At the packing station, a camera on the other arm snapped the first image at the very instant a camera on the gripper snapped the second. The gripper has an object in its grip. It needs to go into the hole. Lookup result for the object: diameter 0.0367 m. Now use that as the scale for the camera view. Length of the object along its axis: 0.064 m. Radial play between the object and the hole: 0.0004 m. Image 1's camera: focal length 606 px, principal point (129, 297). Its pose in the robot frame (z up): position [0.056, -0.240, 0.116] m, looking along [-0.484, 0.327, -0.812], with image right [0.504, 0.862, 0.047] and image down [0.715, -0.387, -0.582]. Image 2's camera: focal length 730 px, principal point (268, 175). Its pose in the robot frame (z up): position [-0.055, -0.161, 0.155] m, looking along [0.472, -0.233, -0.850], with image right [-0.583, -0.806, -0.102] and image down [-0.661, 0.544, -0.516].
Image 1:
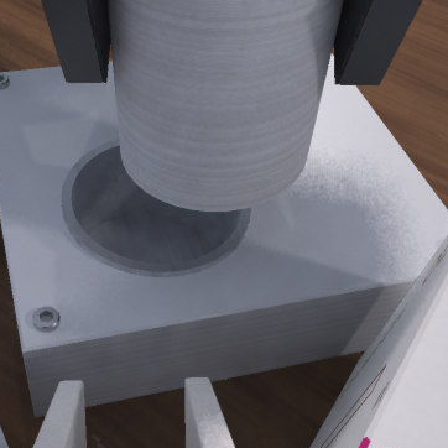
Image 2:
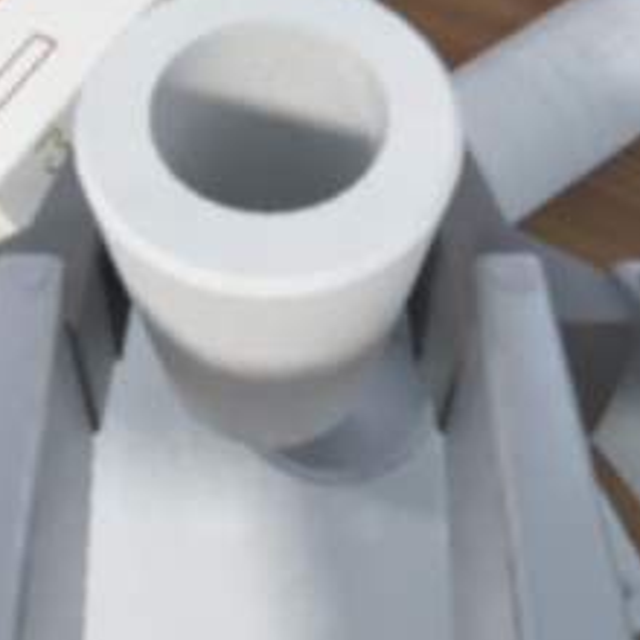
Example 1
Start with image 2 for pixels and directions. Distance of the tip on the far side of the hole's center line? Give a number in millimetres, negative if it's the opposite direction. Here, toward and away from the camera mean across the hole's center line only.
2.2

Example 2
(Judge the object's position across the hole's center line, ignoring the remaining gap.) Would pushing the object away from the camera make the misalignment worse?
Yes

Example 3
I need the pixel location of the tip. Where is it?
(268, 333)

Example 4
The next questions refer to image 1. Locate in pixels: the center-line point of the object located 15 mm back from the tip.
(217, 78)

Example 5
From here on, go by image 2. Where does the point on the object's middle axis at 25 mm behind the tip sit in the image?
(268, 274)

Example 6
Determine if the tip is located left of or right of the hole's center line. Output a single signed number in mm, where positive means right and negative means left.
-9.6

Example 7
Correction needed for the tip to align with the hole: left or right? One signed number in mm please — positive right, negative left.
9.6

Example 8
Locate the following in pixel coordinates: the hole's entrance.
(330, 363)

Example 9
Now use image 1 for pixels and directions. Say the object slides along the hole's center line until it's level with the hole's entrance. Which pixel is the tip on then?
(201, 203)

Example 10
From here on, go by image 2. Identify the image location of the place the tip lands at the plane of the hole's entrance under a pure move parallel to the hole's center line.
(277, 362)

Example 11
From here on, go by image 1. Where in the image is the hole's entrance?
(156, 197)

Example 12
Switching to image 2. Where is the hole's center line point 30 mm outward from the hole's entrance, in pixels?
(324, 303)

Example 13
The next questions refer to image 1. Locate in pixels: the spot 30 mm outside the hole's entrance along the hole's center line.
(170, 78)

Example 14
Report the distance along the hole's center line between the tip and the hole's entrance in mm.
16.3 mm

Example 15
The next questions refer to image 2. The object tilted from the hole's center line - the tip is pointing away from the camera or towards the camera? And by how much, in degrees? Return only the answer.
1.2° away

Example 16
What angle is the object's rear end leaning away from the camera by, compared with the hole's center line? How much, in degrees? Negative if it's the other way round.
-1.2

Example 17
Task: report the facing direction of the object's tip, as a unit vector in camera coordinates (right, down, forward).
[0.00, 0.52, 0.86]

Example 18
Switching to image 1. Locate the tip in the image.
(212, 145)

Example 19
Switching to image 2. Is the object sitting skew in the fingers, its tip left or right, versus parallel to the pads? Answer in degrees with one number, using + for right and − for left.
0.0

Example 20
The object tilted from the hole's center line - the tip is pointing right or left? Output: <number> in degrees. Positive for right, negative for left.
-5.8

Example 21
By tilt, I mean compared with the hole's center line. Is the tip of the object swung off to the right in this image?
No.

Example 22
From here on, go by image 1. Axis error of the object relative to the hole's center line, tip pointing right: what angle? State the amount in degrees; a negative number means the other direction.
5.9

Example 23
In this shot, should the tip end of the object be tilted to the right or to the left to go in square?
It should be tilted to the left.
